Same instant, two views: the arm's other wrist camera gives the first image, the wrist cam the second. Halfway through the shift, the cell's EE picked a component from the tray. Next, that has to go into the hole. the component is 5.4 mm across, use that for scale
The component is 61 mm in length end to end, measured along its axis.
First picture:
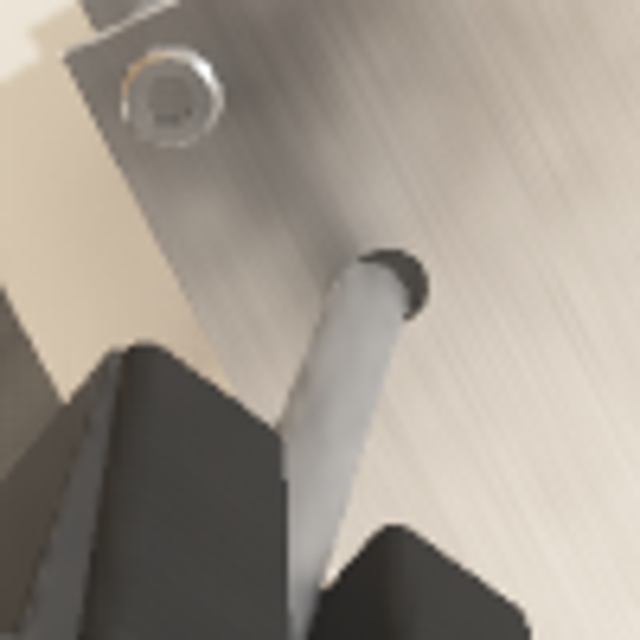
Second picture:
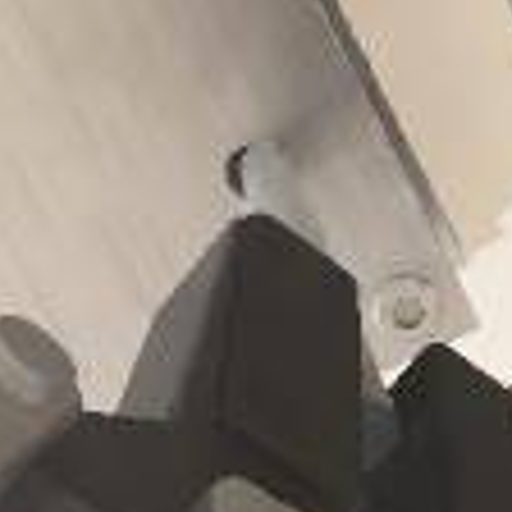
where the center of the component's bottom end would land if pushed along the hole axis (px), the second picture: (268, 166)
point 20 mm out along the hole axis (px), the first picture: (402, 383)
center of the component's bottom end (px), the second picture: (268, 167)
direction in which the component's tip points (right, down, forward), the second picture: [-0.15, -0.17, 0.97]
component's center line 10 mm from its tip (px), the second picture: (279, 200)

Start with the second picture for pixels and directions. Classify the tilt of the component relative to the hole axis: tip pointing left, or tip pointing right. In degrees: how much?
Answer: 7.9° left

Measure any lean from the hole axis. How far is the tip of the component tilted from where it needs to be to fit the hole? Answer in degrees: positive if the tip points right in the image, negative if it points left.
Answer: -7.9°
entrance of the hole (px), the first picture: (388, 287)
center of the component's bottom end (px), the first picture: (368, 299)
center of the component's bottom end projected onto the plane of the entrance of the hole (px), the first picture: (367, 297)
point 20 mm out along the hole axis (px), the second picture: (244, 240)
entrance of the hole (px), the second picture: (253, 172)

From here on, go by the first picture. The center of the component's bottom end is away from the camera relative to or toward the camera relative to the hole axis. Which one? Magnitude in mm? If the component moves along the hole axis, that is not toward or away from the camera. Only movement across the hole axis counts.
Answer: 0 mm

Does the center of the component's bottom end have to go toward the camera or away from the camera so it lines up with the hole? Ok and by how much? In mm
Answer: 0 mm
